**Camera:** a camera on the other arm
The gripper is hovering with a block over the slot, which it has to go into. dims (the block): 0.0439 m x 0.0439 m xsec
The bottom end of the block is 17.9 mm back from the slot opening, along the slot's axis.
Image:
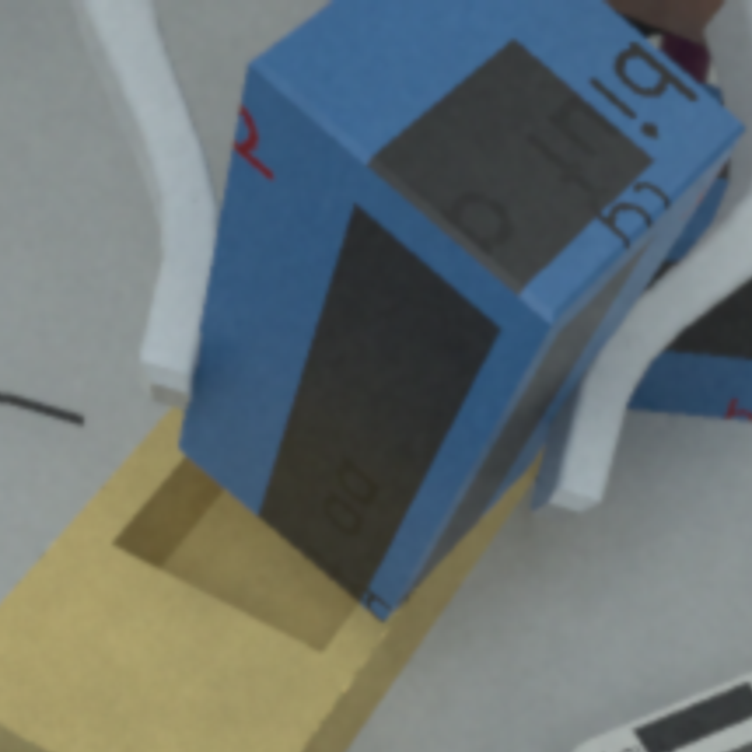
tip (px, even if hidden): (360, 459)
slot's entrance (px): (282, 510)
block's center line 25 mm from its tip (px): (398, 368)
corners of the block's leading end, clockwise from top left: (184, 451), (342, 309), (524, 466), (381, 619)
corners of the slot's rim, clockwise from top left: (246, 383), (449, 478), (322, 653), (110, 544)
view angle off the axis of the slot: 39°
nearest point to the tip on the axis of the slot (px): (276, 442)
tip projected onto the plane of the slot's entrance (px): (361, 526)
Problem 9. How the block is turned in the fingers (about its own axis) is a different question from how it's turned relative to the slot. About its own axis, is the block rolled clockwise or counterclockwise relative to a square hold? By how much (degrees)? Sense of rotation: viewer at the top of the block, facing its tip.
clockwise, 29°
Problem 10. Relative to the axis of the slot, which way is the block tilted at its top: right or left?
right
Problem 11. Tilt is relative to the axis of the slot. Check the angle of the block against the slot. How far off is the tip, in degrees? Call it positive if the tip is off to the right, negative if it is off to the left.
-13°
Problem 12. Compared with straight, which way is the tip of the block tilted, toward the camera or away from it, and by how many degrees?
Away from the camera, 9°
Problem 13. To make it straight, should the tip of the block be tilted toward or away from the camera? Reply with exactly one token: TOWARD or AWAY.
TOWARD
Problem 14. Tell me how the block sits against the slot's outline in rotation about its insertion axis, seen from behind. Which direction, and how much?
Clockwise, 7 degrees
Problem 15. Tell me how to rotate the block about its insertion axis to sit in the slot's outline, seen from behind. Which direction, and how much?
Counterclockwise, 7 degrees
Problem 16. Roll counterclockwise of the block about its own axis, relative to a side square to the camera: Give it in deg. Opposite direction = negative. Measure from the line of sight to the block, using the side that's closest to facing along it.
-19
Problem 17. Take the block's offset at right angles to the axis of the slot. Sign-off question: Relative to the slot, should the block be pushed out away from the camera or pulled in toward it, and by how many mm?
Out away from the camera, 4.3 mm
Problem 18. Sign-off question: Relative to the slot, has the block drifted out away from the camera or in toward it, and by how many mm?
In toward the camera, 4.3 mm
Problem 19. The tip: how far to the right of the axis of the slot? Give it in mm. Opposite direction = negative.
14.2
